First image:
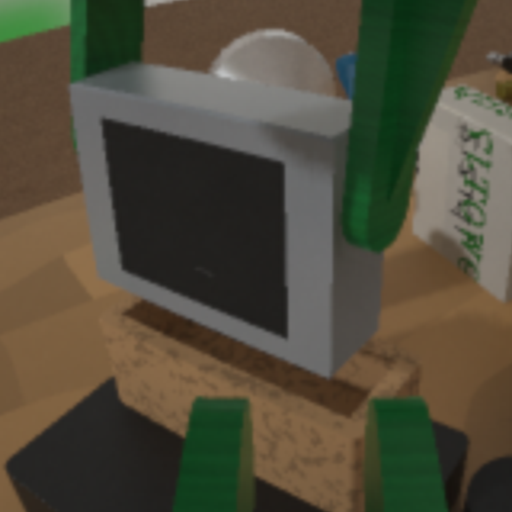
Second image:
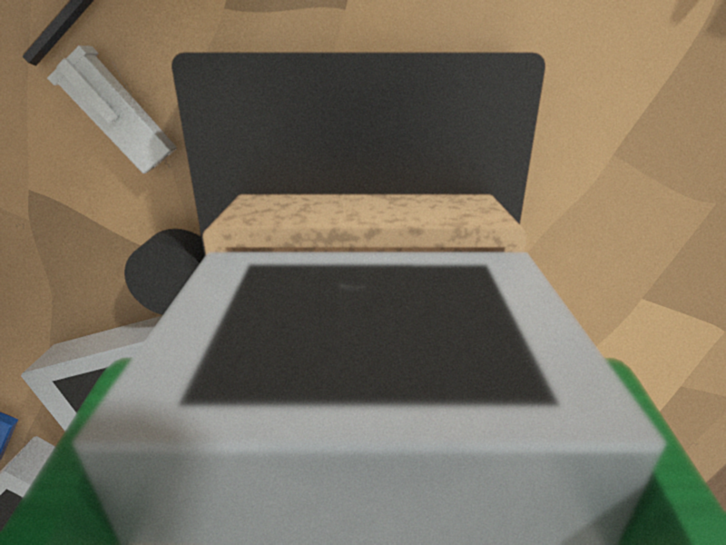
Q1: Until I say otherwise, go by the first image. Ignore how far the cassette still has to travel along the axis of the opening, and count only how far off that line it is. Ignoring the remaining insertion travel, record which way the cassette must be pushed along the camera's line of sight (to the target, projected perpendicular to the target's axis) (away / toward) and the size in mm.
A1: Away, 3.2 mm
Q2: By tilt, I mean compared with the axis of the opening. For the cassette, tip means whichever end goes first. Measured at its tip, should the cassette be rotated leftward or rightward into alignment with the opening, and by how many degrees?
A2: Rightward, 2°
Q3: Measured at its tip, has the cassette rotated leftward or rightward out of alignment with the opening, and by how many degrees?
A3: Leftward, 2°
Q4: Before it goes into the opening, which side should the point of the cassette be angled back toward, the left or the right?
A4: It should be angled back toward the right.
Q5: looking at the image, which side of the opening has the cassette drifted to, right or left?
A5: left
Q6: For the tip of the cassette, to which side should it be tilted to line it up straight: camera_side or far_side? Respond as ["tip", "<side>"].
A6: ["tip", "far_side"]
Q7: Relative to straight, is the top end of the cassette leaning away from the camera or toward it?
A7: It leans 2 degrees away from the camera.
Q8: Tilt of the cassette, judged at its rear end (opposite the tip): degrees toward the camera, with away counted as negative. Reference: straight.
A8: -2°
